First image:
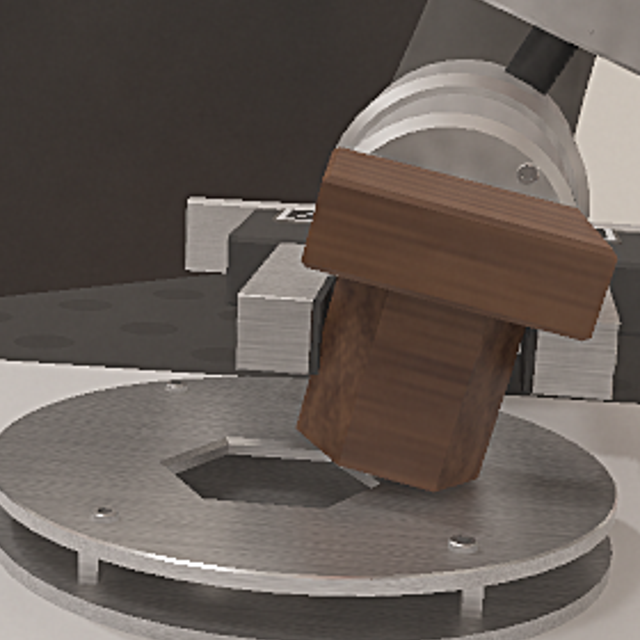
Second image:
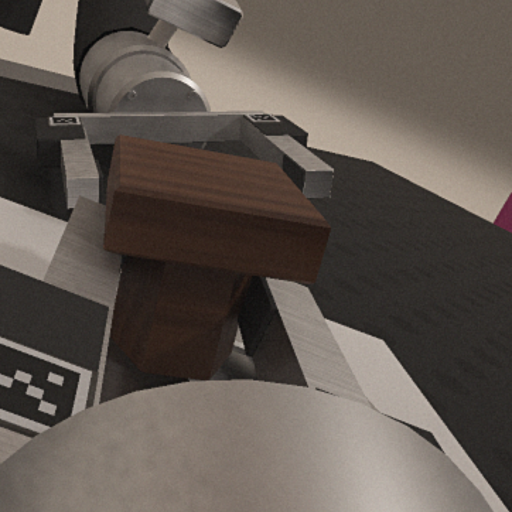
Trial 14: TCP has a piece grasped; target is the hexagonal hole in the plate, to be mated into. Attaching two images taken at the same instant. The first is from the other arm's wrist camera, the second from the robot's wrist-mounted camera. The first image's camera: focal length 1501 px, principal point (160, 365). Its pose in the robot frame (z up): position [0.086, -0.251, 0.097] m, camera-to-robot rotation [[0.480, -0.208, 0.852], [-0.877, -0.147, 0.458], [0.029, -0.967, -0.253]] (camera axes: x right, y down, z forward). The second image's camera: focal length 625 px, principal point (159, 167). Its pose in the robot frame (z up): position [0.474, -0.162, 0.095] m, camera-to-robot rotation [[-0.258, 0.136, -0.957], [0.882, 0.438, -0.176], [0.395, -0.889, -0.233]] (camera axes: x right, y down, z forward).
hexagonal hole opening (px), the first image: (272, 470)
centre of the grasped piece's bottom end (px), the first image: (386, 453)
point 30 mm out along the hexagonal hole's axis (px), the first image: (281, 302)
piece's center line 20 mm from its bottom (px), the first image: (418, 345)
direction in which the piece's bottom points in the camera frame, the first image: [-0.23, 0.93, 0.27]
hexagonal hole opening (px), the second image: (229, 369)
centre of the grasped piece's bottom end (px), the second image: (170, 343)
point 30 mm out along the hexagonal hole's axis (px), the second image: (278, 275)
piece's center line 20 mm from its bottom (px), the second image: (186, 274)
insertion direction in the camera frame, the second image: [-0.39, 0.89, 0.23]
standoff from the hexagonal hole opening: 3.5 mm
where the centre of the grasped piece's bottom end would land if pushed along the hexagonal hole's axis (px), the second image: (165, 354)
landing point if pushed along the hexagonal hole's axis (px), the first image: (384, 472)
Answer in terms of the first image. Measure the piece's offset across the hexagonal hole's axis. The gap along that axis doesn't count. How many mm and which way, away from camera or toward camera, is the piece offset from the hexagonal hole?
3.1 mm away from the camera.
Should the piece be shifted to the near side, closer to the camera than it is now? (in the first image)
Yes
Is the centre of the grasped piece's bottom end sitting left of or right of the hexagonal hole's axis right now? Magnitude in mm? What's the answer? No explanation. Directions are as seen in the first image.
right, 19.4 mm
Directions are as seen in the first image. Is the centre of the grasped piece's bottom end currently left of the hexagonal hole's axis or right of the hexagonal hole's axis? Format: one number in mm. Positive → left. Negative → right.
-19.4
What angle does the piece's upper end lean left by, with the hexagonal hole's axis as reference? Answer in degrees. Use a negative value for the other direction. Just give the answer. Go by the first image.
-12
